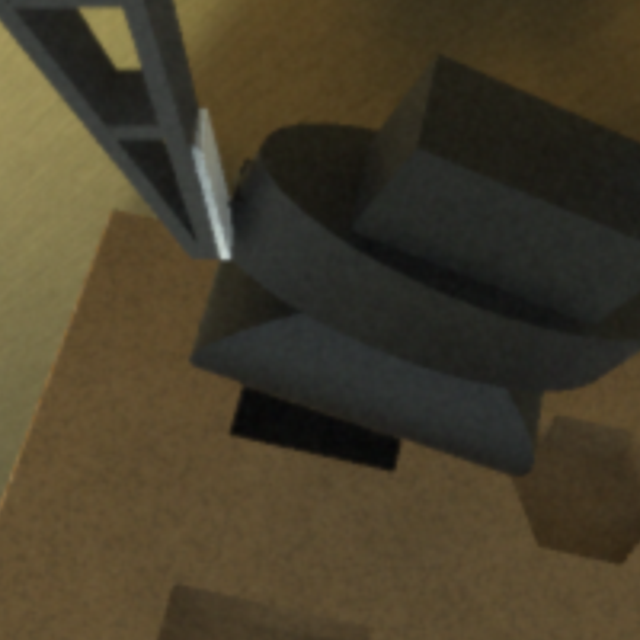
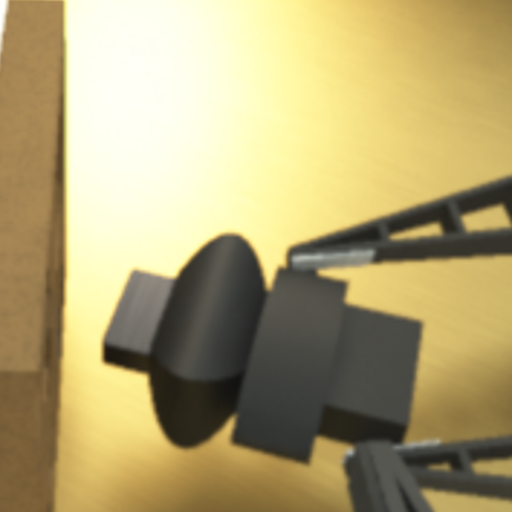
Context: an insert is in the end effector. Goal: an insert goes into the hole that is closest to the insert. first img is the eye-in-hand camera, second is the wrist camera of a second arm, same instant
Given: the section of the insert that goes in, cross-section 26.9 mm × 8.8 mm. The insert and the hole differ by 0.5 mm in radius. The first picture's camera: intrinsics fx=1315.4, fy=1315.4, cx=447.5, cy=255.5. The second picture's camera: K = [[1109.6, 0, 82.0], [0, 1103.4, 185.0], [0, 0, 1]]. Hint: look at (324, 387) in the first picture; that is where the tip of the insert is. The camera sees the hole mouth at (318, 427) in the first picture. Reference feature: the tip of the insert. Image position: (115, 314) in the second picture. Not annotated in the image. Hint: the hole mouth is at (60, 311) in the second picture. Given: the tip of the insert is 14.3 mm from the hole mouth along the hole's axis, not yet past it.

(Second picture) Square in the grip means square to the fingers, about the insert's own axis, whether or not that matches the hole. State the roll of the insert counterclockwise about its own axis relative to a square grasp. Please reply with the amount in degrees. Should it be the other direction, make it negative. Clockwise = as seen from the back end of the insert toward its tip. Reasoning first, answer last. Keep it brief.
Across its tip, its midline runs from (100, 350) to (130, 279)
Square in the fingers, that would run from (100, 355) to (130, 274)
So it's rolled about 10° clockwise
Answer: -10
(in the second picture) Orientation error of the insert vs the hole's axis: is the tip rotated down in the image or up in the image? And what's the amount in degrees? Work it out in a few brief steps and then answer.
Tip at (115, 314)
50 mm back along its center line: (309, 362)
If it were straight, that would be at (310, 319)
The difference has a component of 42.1 px down in the image
At about 3.98 px/mm, that's 42.1 / 3.98 = 10.6 mm
Its back end leans asin(10.6 / 50) = 12° that way, so its tip points up in the image
Answer: Up, 12°
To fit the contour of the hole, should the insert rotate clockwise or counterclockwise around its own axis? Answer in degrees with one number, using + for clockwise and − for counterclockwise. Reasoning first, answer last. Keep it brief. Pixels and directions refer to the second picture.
Across its tip, its midline runs from (100, 350) to (130, 279)
Matched to the hole, that would run from (100, 350) to (130, 280)
So it's rolled about 1° counterclockwise
Answer: 1
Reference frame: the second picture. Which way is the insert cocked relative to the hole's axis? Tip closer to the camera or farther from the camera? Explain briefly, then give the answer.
If it were straight, the insert would be seen about 91° from end-on
It's seen about 80° from end-on
Its back end leans 91 - 80 = 11° closer to the camera, so its tip points farther from the camera
Answer: Farther
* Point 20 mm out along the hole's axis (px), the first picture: (327, 374)
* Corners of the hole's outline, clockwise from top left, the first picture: (243, 382), (406, 418), (395, 472), (227, 435)
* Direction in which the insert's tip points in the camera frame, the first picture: [-0.42, 0.42, 0.80]
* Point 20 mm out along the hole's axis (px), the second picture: (138, 313)
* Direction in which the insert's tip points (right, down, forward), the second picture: [-0.95, -0.21, 0.24]
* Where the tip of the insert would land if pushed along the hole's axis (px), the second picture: (60, 312)
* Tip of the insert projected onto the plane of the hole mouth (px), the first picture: (318, 424)
